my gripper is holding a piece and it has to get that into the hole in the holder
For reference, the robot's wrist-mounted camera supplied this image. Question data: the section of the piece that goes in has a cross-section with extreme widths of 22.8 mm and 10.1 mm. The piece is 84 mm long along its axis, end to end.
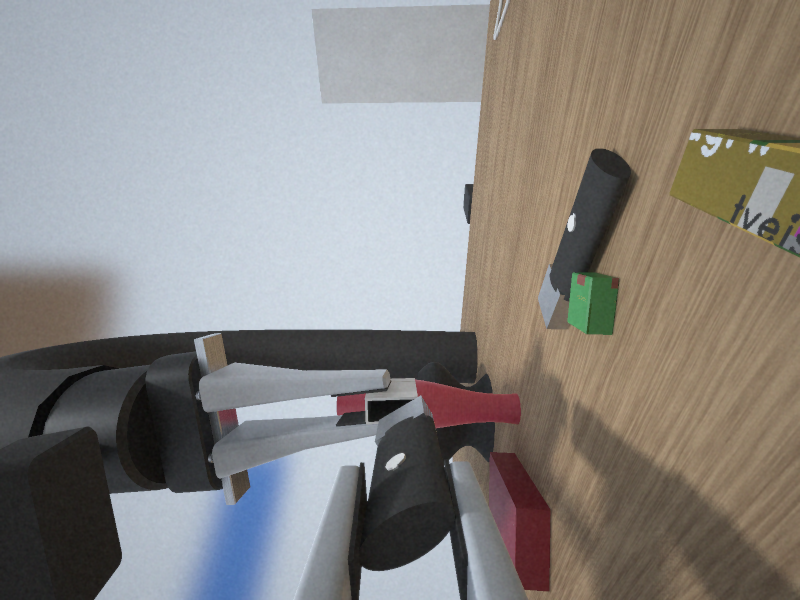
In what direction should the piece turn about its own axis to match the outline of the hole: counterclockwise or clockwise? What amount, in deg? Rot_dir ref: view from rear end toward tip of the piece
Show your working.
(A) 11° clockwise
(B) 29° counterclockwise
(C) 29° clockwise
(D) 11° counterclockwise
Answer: Across its tip, its midline runs from (385, 428) to (425, 404)
Matched to the hole, that would run from (382, 417) to (428, 415)
So it's rolled about 29° counterclockwise
Answer: C
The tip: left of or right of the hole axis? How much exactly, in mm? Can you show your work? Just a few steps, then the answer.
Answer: Tip at (405, 416), hole at (391, 410)
Gap along the axis ≈ 6.7 mm
Pushed straight in, it lands at (405, 410)
Its miss has a component of 13.6 px right
Scale that way ≈ 2.07 px/mm
Offset = 13.6 / 2.07 = 6.6 mm
Answer: 6.6 mm right
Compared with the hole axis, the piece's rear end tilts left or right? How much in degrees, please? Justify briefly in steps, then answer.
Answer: Tip at (405, 416)
50 mm back along its center line: (405, 467)
If it were straight, that would be at (408, 477)
The difference has a component of 2.9 px left
At about 3.03 px/mm, that's 2.9 / 3.03 = 1.0 mm
Its rear end leans asin(1.0 / 50) = 1° that way, so its tip points right
Answer: 1° left
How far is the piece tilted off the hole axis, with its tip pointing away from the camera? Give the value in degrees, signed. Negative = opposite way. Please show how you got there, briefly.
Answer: Tip at (405, 416)
50 mm back along its center line: (405, 467)
If it were straight, that would be at (408, 477)
The difference has a component of 9.9 px towards the camera
At about 2.9 px/mm, that's 9.9 / 2.9 = 3.4 mm
Its rear end leans asin(3.4 / 50) = 4° that way, so its tip points away from the camera
Answer: 4
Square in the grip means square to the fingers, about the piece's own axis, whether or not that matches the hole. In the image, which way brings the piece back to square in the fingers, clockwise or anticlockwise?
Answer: clockwise
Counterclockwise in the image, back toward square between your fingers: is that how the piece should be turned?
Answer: No
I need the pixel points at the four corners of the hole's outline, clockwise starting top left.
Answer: (367, 400), (415, 399), (415, 420), (368, 421)
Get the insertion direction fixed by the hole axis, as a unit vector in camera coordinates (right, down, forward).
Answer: [-0.01, -0.09, 1.00]
